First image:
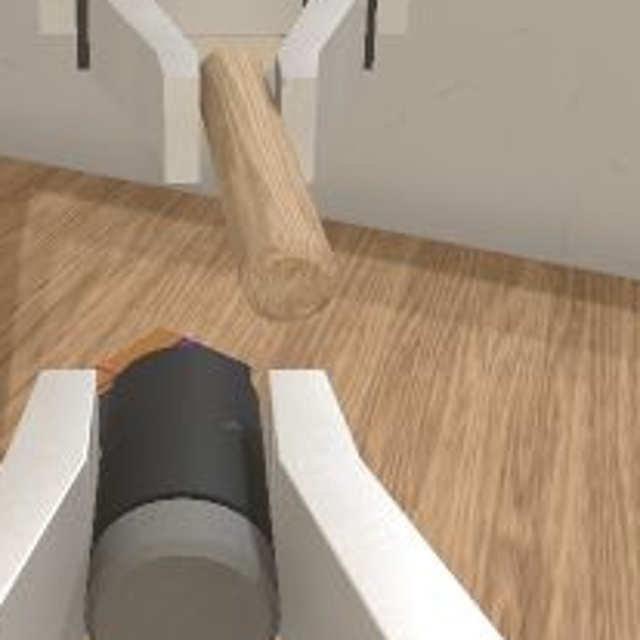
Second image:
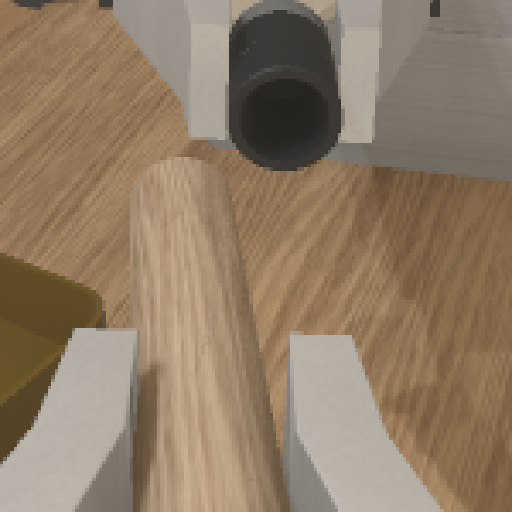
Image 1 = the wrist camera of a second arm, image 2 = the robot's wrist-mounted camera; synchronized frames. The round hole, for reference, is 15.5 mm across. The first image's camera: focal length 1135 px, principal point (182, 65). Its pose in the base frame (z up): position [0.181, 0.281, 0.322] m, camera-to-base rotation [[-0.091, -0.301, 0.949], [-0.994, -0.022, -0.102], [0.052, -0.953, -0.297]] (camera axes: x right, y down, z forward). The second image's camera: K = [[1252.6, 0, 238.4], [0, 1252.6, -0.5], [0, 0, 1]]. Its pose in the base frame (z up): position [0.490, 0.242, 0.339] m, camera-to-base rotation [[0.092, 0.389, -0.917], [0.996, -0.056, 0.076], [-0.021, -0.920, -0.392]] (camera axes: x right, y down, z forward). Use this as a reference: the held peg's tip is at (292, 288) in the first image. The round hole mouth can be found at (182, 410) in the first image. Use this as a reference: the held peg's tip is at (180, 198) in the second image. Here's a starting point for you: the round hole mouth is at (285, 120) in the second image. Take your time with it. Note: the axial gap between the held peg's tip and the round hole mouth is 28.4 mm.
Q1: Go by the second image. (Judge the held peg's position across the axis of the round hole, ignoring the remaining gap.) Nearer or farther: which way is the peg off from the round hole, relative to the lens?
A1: Nearer

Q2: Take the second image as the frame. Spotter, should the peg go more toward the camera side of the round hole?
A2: No

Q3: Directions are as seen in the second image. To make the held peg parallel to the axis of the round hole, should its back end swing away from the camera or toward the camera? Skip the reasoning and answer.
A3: Away

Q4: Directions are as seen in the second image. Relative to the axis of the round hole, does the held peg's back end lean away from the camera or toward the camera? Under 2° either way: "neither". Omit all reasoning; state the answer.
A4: Toward

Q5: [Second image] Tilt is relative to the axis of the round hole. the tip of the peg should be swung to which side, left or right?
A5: right

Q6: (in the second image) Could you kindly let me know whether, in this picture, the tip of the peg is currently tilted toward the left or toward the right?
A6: The tip is tilted toward the left.

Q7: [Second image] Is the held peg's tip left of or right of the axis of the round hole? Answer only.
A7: Left
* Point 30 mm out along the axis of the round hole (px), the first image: (182, 285)
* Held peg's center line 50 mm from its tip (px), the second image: (200, 402)
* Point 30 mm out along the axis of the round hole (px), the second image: (292, 209)
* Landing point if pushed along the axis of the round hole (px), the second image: (187, 114)
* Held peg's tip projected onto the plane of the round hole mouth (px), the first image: (312, 407)
